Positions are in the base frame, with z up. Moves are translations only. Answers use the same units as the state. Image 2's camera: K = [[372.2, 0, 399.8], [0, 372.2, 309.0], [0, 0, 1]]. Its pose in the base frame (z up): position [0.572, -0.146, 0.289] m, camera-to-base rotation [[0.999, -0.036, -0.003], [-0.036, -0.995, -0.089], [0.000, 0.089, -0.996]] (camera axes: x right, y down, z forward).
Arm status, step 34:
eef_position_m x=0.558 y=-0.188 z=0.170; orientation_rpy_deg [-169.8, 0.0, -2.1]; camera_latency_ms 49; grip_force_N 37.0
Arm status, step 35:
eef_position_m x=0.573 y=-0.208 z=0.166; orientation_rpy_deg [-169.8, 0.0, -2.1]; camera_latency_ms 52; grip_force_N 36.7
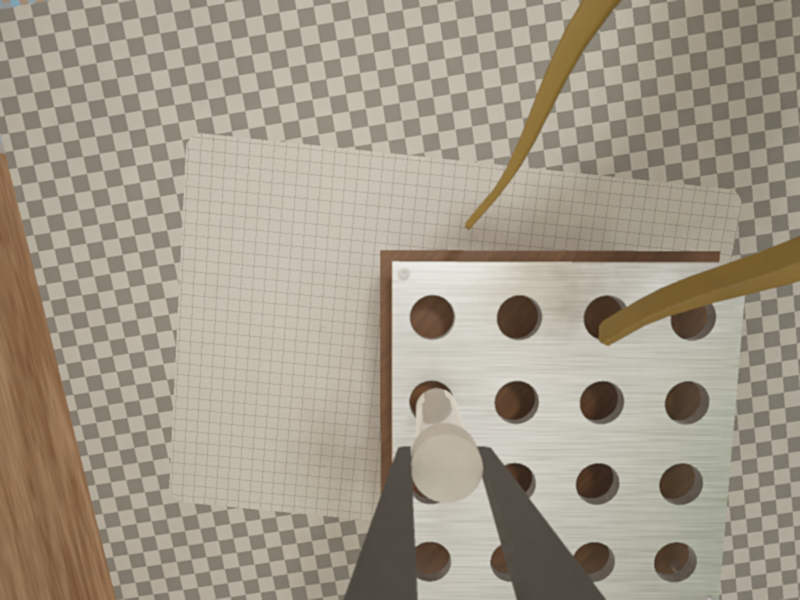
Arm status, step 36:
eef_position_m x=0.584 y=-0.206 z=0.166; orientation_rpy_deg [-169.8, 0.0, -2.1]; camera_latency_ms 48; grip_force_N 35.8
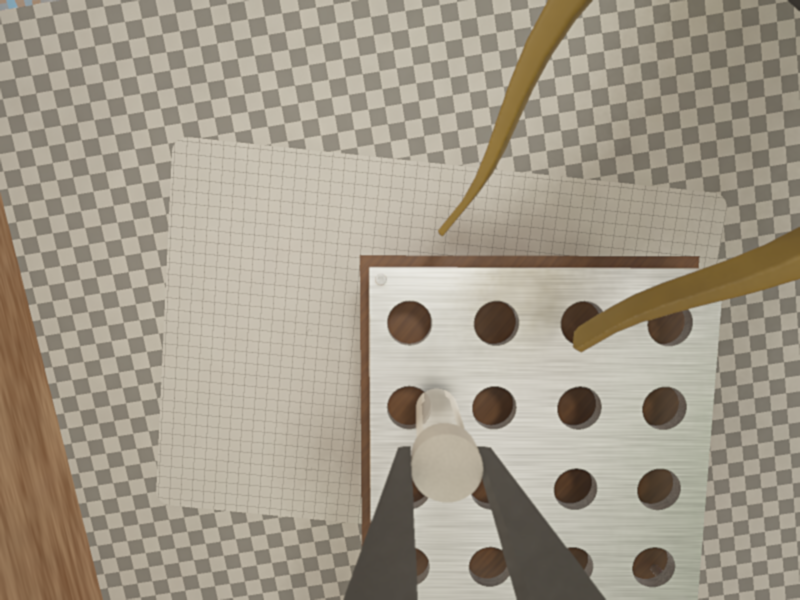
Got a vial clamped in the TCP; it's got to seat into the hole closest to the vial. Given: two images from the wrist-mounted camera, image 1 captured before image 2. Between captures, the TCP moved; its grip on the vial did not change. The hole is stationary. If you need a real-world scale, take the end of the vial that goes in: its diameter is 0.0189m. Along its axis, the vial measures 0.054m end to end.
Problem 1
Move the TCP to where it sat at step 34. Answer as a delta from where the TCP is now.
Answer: x=-0.026 y=0.018 z=0.004

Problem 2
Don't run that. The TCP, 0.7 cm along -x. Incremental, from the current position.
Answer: x=-0.007 y=0.000 z=0.000

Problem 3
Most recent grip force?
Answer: 35.8 N
